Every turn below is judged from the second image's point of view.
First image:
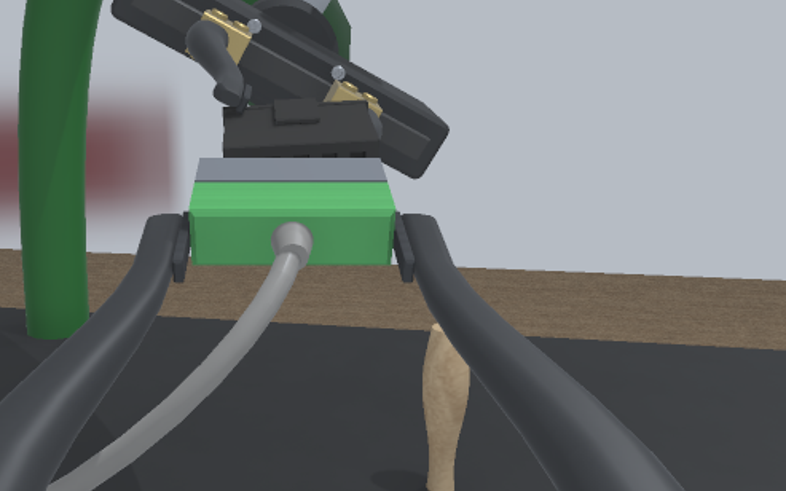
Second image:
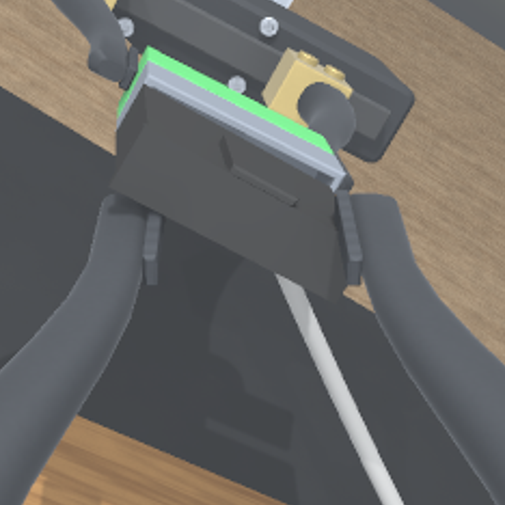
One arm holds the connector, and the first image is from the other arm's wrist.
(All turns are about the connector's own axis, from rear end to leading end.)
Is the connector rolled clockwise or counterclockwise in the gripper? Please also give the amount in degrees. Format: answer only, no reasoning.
clockwise, 31°
